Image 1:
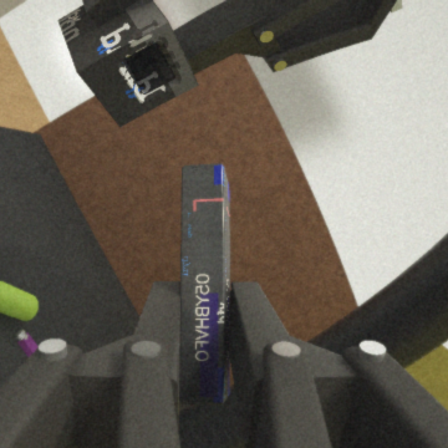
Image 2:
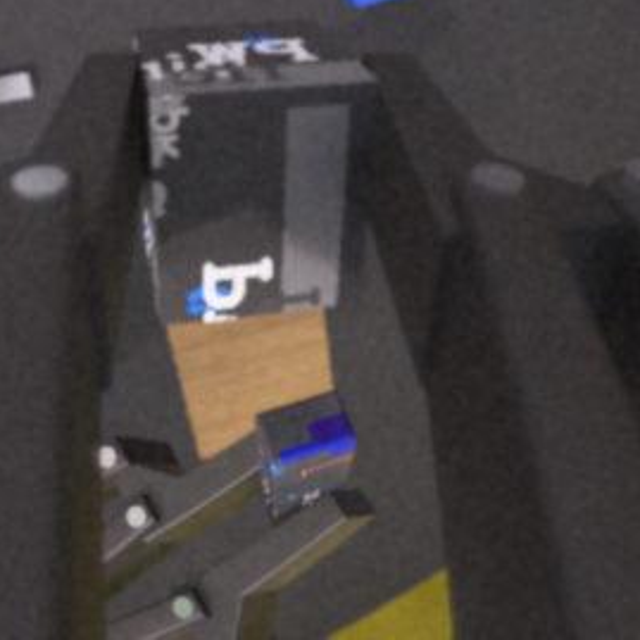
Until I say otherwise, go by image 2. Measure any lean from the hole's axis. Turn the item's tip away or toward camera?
away
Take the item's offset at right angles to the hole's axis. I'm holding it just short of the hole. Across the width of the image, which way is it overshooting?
To the right.
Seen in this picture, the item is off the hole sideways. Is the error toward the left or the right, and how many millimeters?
Toward the right, 9.9 mm
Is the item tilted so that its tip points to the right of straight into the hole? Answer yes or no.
no
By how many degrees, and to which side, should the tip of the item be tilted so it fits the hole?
2° to the right
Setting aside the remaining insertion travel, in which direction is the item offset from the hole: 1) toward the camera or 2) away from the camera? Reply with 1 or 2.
2
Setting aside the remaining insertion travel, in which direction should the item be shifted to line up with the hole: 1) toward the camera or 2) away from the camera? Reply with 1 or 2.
1
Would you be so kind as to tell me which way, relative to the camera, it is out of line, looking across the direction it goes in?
Away from the camera
